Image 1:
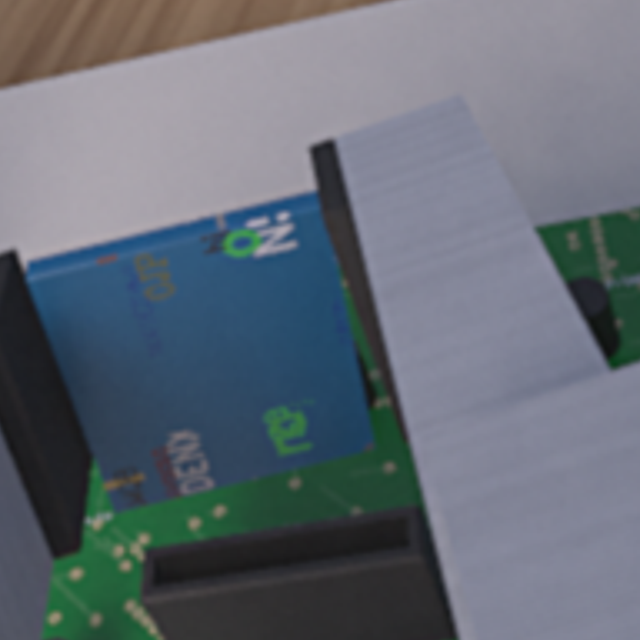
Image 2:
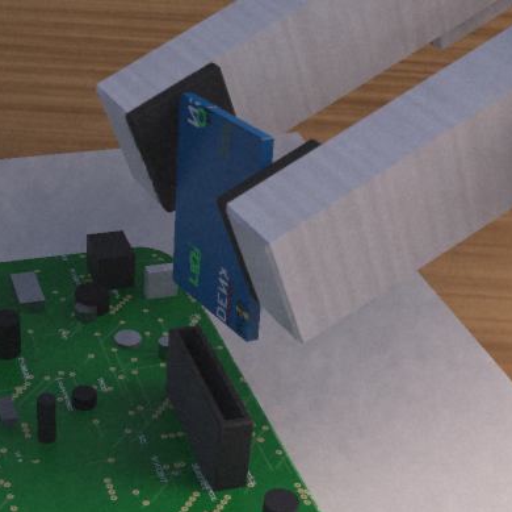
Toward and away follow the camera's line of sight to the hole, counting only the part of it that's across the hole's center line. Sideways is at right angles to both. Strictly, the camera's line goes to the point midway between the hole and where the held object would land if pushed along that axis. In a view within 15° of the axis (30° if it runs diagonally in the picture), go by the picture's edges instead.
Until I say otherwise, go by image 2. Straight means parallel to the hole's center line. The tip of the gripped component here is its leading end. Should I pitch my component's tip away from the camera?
Yes.
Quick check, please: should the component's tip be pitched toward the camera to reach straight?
No
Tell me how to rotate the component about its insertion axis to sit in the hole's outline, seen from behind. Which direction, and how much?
Clockwise, 11 degrees
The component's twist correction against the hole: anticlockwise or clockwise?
The twist correction is clockwise.
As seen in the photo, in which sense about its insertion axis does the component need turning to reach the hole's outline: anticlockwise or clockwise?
clockwise
